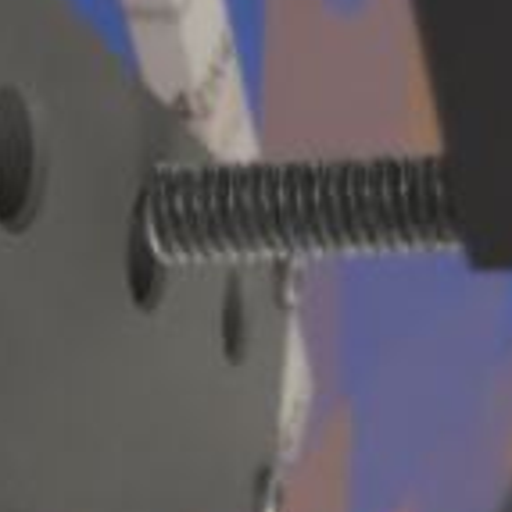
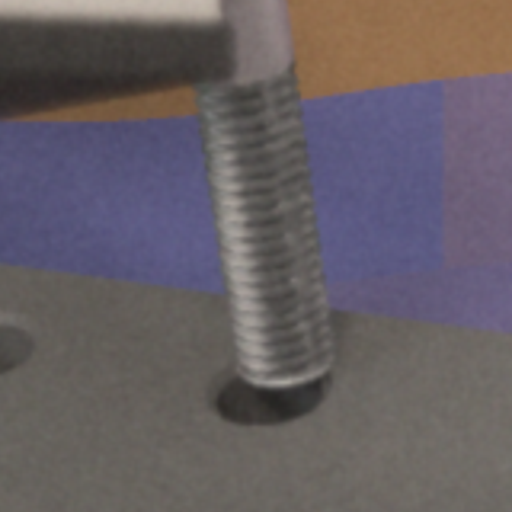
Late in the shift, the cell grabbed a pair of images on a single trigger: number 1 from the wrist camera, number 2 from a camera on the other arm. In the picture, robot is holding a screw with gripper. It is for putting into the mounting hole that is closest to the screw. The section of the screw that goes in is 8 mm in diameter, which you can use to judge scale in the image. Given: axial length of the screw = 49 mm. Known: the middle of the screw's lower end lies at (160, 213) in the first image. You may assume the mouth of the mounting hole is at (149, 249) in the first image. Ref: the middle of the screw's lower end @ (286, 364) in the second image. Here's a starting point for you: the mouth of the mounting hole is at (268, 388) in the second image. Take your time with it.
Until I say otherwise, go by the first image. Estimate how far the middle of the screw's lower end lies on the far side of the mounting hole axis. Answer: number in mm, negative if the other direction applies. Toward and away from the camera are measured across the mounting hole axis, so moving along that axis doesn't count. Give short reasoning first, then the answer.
The first image: leading end at (160, 213), mounting hole at (149, 249)
The second image: leading end at (286, 364), mounting hole at (268, 388)
Let g be the gap along the axis, d the offset away from the first image's camera, and s the offset downward in the first image
s ≈ -2.7 mm
In the first image it looks 0.7 mm out along the axis: 0.95 g + 0.32 d = 0.7
In the second image it looks 1.6 mm across the axis (right is positive): 0.96 d - 0.27 s = 1.6
Solving: g = 0.4 mm, d = 0.9 mm
Final answer: 0.9

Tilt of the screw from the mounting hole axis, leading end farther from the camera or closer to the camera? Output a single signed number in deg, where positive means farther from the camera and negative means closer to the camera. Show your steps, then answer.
Leading end at (160, 213)
20 mm back along its center line: (421, 202)
If it were straight, that would be at (422, 221)
The difference has a component of 0.9 px closer to the camera
At about 2.25 px/mm, that's 0.9 / 2.25 = 0.4 mm
Its back end leans asin(0.4 / 20) = 1° that way, so its leading end points farther from the camera
Final answer: 1

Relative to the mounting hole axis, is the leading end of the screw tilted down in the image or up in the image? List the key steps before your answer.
Leading end at (160, 213)
20 mm back along its center line: (421, 202)
If it were straight, that would be at (422, 221)
The difference has a component of 19.5 px up in the image
At about 13.36 px/mm, that's 19.5 / 13.36 = 1.5 mm
Its back end leans asin(1.5 / 20) = 4° that way, so its leading end points down in the image
Final answer: down
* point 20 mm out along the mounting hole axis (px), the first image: (413, 257)
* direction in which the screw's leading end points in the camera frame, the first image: [-0.99, 0.04, 0.11]
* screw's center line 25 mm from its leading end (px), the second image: (243, 70)
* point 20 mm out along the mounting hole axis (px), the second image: (235, 165)
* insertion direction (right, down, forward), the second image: [0.14, 0.85, 0.51]
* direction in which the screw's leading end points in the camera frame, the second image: [0.14, 0.88, 0.45]
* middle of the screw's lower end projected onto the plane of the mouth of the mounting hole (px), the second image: (286, 368)
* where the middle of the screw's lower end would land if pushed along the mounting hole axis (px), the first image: (154, 213)
